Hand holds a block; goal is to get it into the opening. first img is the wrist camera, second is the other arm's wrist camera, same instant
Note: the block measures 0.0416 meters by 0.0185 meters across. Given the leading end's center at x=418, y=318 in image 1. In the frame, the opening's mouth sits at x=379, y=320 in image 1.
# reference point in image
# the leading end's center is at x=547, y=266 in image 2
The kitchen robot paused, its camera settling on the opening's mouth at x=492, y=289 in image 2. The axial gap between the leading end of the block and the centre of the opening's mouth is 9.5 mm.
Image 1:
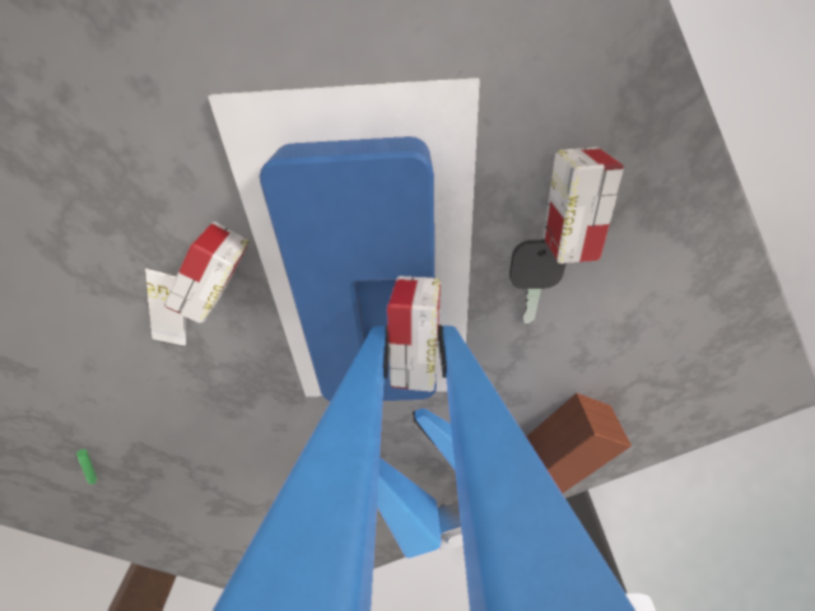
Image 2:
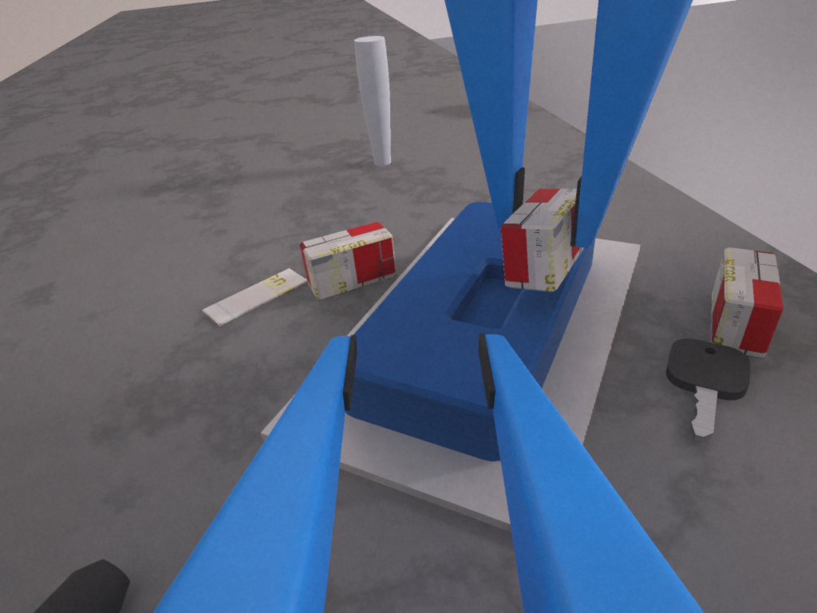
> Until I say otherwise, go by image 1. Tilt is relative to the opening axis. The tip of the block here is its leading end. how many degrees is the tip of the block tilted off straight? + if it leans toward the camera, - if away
-5°

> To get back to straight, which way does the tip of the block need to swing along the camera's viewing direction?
Toward the camera

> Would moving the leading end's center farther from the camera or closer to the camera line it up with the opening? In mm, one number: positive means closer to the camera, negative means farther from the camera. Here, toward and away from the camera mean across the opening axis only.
-9.3

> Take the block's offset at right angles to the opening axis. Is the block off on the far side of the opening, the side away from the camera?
No

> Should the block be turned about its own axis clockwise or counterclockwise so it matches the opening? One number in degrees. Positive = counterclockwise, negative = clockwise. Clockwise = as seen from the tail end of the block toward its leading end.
+2

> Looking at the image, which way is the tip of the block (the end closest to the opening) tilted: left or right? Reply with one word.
right

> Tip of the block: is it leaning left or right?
Right.

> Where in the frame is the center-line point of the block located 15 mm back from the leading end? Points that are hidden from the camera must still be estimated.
x=414, y=338

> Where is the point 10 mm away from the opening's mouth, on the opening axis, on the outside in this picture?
x=378, y=334

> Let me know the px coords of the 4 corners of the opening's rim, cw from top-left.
x=353, y=284, x=396, y=282, x=402, y=351, x=364, y=353

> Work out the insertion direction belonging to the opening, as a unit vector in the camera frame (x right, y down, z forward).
[0.00, -0.61, 0.80]

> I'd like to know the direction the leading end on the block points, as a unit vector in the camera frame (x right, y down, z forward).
[0.13, -0.53, 0.84]

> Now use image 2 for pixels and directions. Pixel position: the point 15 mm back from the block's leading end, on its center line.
x=545, y=228

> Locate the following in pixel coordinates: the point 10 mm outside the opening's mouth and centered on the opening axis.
x=493, y=267

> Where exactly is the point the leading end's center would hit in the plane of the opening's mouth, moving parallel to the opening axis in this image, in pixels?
x=545, y=288

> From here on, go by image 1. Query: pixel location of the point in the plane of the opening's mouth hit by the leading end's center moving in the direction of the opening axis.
x=417, y=305

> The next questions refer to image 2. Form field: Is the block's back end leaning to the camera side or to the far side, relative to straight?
The back end leans 7° to the far side.
